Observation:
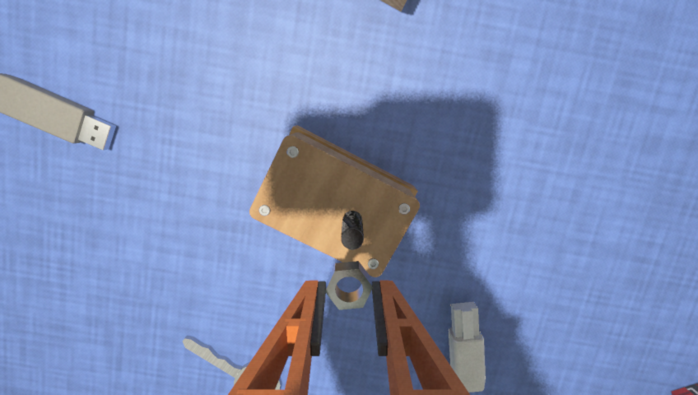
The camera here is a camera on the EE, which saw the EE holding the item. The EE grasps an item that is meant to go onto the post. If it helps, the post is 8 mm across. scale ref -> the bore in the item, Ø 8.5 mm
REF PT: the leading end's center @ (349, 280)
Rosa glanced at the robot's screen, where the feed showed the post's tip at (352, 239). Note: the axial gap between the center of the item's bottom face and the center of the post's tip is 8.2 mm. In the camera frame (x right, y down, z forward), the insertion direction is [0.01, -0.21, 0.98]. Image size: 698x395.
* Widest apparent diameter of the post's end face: 23 px
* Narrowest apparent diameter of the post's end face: 22 px
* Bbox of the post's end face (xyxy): [341, 228, 363, 249]
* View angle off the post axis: 18°
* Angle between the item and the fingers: 8°
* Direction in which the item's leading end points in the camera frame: [0.00, -0.21, 0.98]
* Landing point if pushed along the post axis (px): (349, 270)
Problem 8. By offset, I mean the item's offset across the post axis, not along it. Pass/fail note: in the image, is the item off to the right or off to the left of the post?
Off to the left
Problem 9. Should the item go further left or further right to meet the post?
right
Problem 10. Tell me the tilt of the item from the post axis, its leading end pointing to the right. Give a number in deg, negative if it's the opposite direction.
0
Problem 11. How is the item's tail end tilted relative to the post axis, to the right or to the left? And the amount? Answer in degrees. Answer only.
0°
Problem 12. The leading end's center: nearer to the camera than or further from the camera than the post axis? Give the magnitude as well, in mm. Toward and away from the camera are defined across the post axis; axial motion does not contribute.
Further, 11 mm
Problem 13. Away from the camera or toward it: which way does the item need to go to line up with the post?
toward
